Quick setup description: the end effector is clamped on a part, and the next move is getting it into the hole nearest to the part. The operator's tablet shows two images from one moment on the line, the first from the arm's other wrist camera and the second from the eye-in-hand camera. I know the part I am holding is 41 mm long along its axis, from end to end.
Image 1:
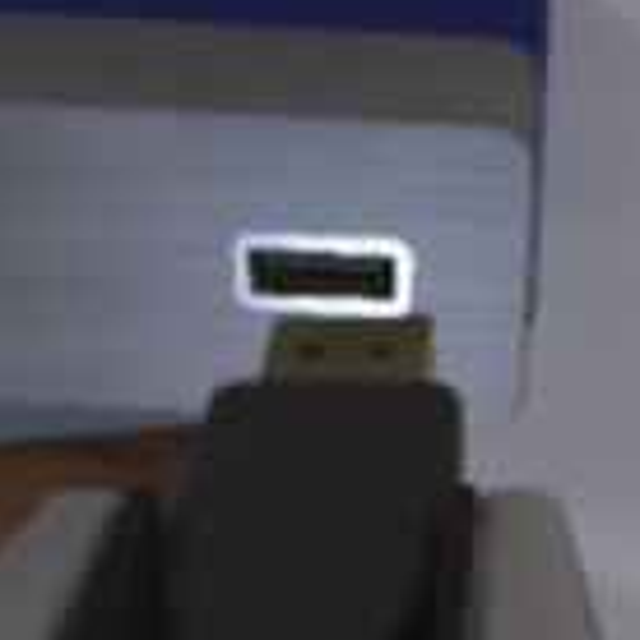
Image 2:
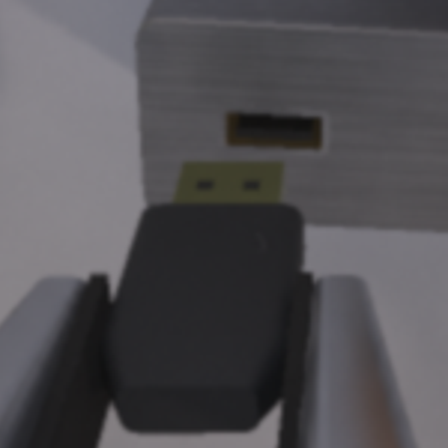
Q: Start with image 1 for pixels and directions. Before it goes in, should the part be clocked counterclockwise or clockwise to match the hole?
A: clockwise

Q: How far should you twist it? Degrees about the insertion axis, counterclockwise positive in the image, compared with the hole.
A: -4

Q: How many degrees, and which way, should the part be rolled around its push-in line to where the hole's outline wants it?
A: 4° clockwise.

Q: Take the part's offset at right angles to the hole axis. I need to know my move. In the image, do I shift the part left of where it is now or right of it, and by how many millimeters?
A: Left of it, 3.6 mm

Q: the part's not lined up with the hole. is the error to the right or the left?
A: to the right

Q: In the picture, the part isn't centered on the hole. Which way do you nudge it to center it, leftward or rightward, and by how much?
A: Leftward, 3.6 mm

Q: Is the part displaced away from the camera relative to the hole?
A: No

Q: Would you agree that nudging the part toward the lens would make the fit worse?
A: Yes
